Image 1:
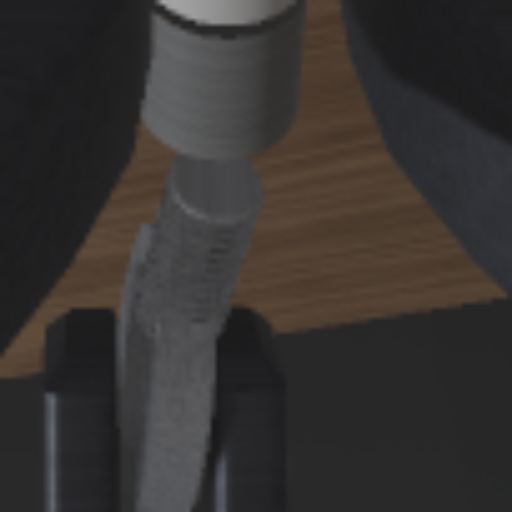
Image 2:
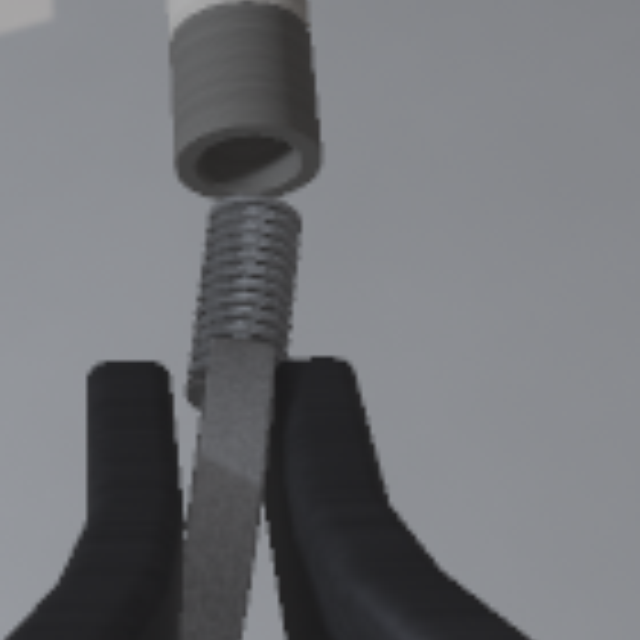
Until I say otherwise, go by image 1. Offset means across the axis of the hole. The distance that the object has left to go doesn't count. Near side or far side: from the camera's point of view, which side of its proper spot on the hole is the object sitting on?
Near side
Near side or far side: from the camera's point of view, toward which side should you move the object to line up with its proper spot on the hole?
Far side
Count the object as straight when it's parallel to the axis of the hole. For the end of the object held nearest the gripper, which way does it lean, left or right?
left
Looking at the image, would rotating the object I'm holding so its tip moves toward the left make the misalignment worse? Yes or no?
No
